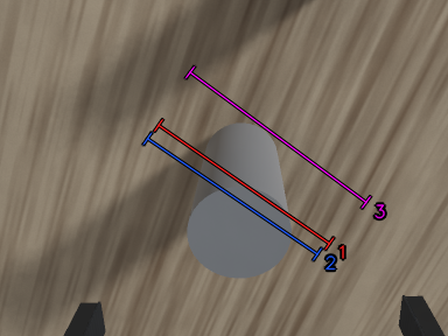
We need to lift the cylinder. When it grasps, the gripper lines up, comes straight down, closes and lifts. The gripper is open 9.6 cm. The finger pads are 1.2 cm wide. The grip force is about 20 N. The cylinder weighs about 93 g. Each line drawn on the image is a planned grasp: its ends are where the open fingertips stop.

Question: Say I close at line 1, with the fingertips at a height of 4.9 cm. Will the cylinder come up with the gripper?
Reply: Yes
